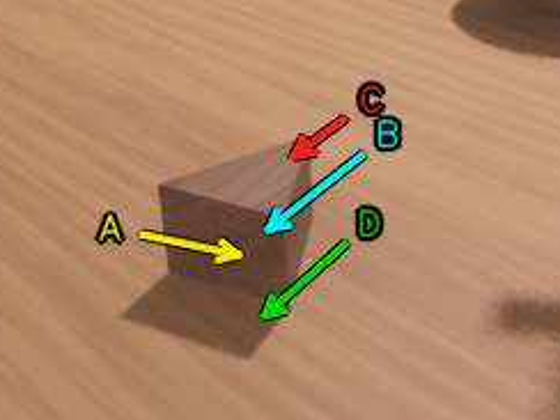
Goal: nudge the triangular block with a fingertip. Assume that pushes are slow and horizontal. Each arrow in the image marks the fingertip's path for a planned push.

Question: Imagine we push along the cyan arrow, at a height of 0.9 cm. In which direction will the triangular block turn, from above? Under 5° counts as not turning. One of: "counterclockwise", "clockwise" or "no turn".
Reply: no turn
